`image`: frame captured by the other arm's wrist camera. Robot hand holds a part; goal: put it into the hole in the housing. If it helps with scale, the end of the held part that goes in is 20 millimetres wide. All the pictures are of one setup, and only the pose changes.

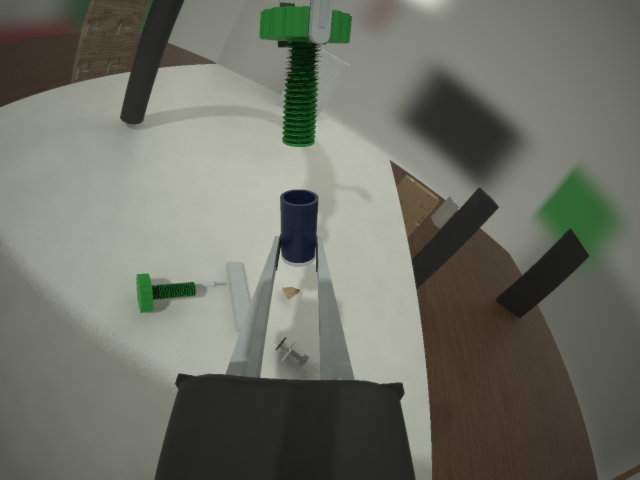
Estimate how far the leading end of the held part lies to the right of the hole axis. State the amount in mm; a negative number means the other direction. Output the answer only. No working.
-1.5
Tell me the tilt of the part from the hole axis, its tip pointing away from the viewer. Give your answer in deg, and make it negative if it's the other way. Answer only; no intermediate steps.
2
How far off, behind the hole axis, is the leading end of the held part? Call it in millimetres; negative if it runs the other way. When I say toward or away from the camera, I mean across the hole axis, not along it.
3.5
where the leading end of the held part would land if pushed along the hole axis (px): [297, 194]

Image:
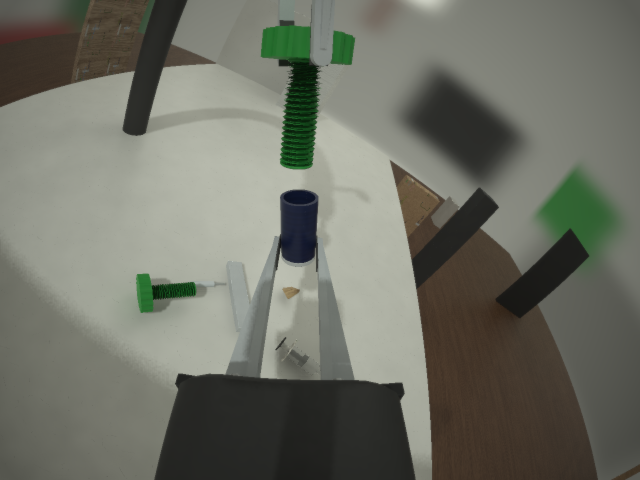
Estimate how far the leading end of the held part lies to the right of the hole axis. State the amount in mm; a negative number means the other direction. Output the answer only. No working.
-2.4
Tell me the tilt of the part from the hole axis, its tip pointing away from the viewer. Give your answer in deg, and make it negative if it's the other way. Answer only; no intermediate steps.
0
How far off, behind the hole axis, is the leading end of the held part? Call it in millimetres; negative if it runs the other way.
-3.1
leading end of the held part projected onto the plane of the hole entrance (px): [295, 199]

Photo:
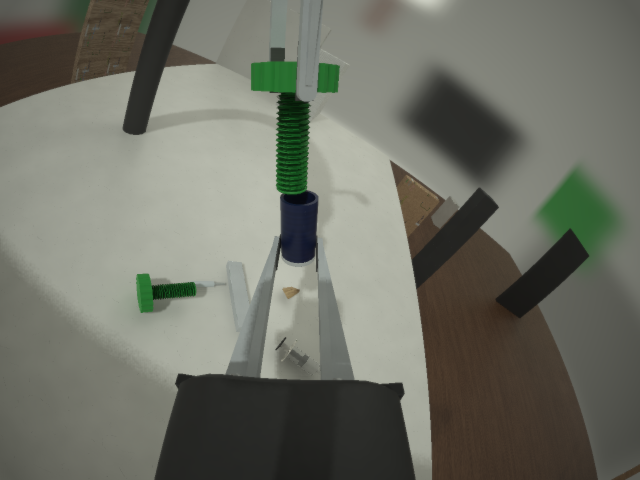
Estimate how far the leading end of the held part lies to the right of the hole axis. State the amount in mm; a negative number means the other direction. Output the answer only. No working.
-5.0
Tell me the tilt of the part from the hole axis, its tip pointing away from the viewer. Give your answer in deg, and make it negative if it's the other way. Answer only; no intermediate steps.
-1
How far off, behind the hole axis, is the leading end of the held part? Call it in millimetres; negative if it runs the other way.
0.4
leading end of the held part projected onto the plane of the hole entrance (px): [291, 196]

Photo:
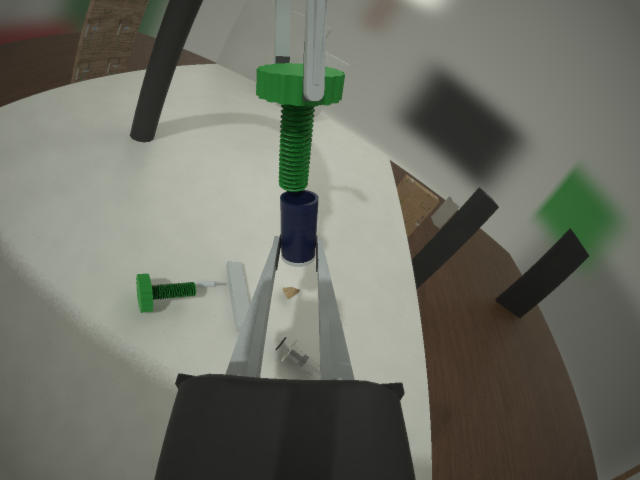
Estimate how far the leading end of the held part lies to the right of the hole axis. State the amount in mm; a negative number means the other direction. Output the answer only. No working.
-4.2
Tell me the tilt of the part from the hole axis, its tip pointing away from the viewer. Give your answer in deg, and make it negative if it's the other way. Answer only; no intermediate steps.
9
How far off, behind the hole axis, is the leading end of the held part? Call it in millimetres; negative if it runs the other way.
12.3
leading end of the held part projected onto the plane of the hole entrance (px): [293, 189]

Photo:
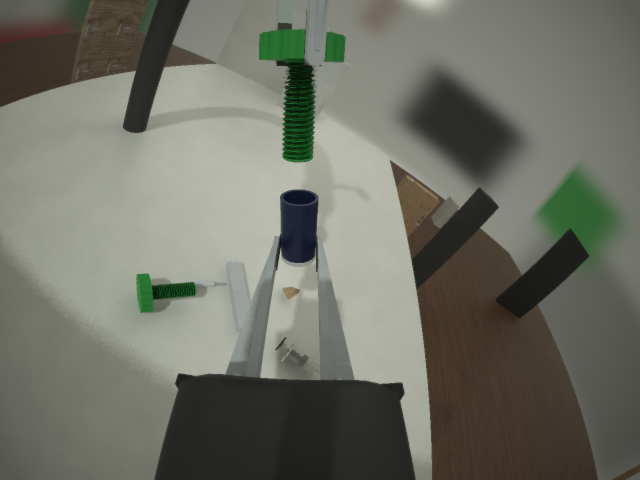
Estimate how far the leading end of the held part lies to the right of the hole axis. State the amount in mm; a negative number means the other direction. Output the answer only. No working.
-1.7
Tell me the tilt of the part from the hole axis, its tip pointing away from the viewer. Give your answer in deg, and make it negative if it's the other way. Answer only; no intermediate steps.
0
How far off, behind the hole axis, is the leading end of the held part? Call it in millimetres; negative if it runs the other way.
9.0
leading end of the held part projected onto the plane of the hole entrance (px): [296, 191]

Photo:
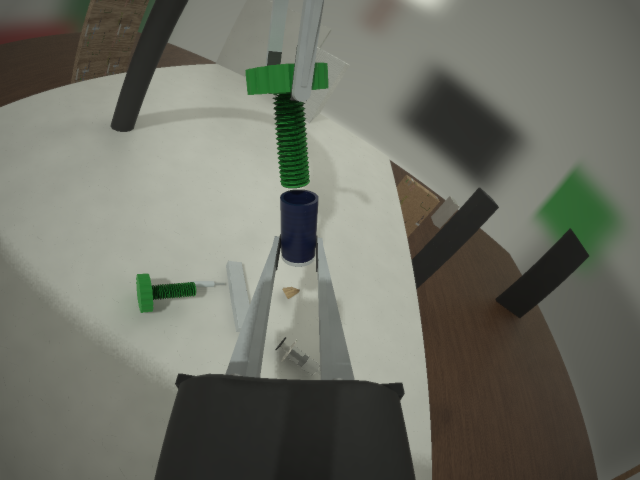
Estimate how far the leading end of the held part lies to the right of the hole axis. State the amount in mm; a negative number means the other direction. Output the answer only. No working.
-2.8
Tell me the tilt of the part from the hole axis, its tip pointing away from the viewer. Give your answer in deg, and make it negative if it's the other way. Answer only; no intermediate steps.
-2
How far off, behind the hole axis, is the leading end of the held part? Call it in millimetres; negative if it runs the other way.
11.4
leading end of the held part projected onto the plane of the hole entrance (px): [295, 189]
